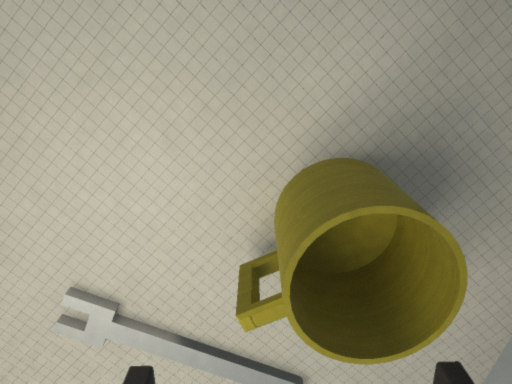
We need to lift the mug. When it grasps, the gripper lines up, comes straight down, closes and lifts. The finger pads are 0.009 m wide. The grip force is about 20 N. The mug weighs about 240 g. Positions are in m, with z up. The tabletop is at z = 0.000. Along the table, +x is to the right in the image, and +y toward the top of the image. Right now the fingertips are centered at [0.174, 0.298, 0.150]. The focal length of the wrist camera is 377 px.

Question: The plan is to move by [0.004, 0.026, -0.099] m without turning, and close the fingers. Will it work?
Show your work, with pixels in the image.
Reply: Open fingertips: [206, 193] and [366, 190]
Their height above the table: 0.052 m
Way in: a finger hits the mug at [390, 205].
Answer: No.

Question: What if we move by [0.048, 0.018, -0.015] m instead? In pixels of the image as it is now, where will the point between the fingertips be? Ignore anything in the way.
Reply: [437, 299]

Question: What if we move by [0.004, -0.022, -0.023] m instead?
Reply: [296, 375]
